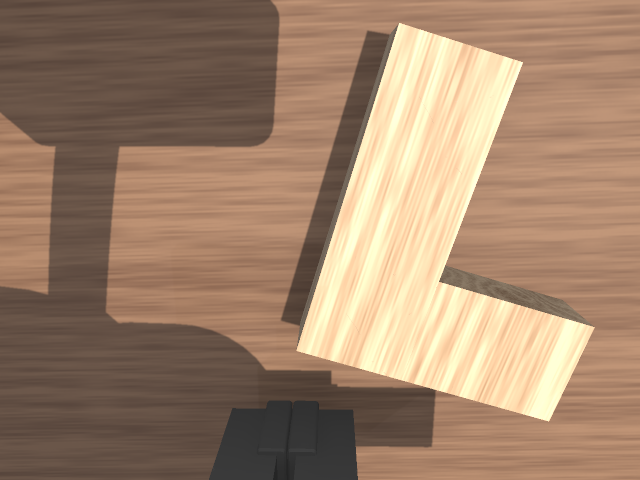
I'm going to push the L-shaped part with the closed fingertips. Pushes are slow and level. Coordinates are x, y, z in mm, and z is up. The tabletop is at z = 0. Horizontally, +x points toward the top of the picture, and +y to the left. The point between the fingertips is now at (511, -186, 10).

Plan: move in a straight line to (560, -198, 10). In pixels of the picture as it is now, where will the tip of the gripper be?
(339, 266)

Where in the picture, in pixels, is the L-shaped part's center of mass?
(427, 255)

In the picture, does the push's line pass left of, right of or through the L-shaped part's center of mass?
Left of it

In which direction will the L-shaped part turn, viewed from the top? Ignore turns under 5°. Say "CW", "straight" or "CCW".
CW

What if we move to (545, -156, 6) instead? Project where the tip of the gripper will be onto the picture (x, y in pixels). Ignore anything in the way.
(178, 314)

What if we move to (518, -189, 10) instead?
(305, 411)

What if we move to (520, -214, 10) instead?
(397, 407)
